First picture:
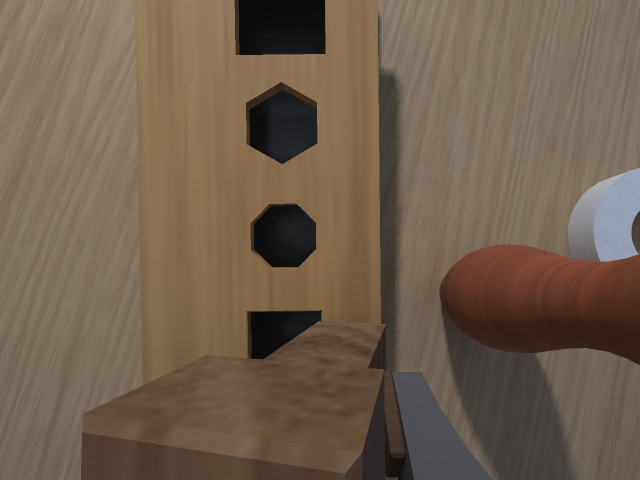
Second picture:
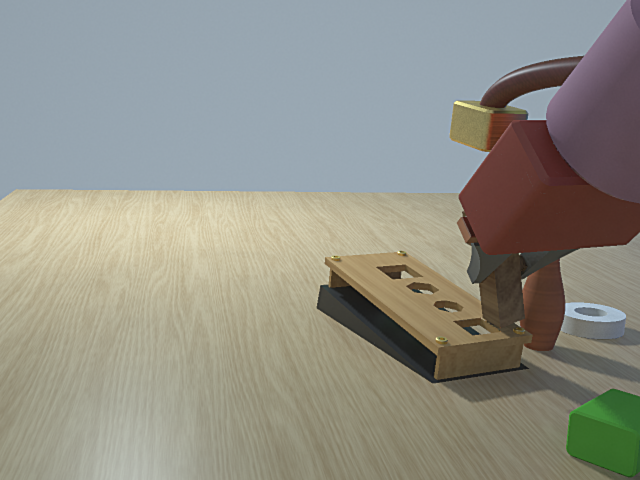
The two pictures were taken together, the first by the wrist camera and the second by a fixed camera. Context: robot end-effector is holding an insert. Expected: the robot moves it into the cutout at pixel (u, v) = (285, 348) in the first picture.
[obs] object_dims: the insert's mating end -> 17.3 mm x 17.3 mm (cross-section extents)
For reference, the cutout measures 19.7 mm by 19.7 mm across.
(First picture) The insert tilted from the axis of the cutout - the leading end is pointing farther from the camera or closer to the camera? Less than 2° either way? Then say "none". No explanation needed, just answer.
Farther
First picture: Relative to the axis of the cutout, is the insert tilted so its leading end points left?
No
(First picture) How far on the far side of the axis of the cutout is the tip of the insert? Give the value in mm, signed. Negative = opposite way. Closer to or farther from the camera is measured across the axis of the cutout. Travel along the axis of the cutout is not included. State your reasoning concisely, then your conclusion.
The first picture: leading end at (352, 356), cutout at (285, 348)
The second picture: leading end at (503, 318), cutout at (476, 326)
Let g be the gap along the axis, d the offset away from the first picture's camera, and s the offset to the right in the first picture
s ≈ 17.5 mm
In the first picture it looks -2.8 mm out along the axis: 0.31 g + 0.91 d - 0.26 s = -2.8
In the second picture it looks 7.3 mm out along the axis: 0.92 g - 0.31 d + 0.23 s = 7.3
Solving: g = 3.8 mm, d = 0.6 mm
So: 0.6
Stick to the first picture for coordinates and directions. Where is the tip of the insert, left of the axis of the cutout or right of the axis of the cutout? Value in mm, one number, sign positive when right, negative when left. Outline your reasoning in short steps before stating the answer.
Leading end at (352, 356), cutout at (285, 348)
Gap along the axis ≈ 3.7 mm
Pushed straight in, it lands at (350, 351)
Its miss has a component of 65.7 px right
Scale that way ≈ 3.76 px/mm
Offset = 65.7 / 3.76 = 17.5 mm
So: 17.5
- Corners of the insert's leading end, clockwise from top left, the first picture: (319, 320), (386, 324), (386, 394), (319, 387)
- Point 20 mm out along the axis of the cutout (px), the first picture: (276, 378)
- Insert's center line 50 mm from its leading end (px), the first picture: (283, 466)
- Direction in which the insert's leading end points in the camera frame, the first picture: [0.25, 0.04, 0.97]
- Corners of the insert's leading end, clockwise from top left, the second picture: (482, 317), (506, 308), (525, 318), (500, 328)
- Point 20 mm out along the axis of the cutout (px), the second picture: (482, 294)
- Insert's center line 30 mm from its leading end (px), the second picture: (498, 271)
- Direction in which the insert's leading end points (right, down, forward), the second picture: [0.17, 0.92, 0.36]
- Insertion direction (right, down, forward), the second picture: [-0.09, 0.95, 0.31]
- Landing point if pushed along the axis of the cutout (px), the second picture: (502, 324)
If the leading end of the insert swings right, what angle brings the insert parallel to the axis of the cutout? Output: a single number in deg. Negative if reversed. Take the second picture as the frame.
-14
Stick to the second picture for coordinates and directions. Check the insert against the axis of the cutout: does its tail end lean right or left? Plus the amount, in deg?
Left, 14°
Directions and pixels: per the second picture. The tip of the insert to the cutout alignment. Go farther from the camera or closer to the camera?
Closer
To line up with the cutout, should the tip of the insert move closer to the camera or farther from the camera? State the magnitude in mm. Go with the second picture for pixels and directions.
Closer, 10.3 mm
